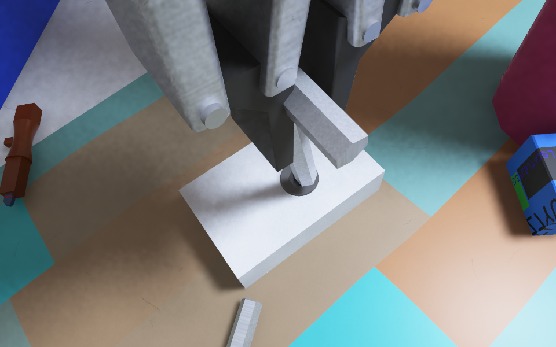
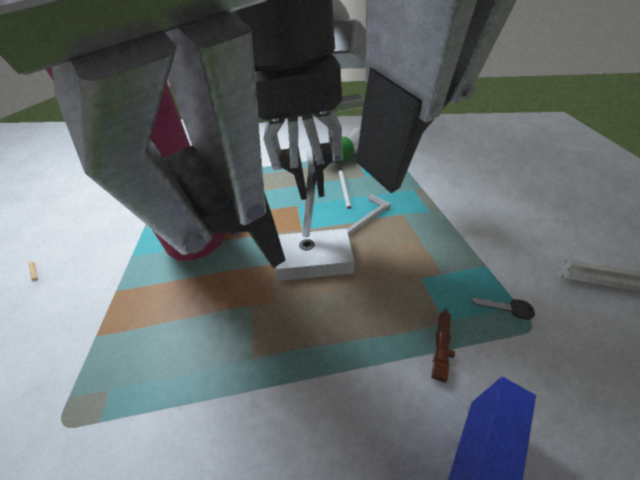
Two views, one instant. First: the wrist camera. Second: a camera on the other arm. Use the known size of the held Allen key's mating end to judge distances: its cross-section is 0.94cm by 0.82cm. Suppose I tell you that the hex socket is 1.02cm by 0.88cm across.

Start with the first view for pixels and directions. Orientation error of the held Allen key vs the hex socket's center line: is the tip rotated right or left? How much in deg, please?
Right, 5.2°

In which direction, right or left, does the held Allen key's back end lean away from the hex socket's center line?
Left
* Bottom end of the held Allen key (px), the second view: (305, 235)
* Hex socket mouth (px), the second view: (306, 244)

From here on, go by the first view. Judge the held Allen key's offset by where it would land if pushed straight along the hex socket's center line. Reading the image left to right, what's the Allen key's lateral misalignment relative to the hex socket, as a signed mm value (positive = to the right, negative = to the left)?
+3.1 mm

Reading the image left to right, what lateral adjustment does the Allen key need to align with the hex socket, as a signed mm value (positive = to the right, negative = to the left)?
-3.1 mm
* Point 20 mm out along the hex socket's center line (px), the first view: (297, 154)
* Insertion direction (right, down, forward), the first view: [0.09, 0.47, 0.88]
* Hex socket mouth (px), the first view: (299, 177)
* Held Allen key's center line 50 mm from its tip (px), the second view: (310, 194)
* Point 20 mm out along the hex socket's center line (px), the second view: (305, 230)

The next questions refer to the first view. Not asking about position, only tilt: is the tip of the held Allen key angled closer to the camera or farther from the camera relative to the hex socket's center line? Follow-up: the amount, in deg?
Farther, 9.0°
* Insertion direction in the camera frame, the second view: [0.04, 0.72, 0.70]
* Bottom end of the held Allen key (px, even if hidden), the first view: (306, 176)
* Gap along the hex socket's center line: 0.0080 m

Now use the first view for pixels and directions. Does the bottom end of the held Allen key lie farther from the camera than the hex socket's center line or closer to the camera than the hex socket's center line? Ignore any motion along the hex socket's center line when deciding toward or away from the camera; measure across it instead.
Closer

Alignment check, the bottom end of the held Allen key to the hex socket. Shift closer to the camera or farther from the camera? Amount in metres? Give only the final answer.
Farther, 0.0043 m
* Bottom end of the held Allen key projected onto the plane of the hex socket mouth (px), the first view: (306, 185)
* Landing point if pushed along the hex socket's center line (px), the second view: (306, 240)
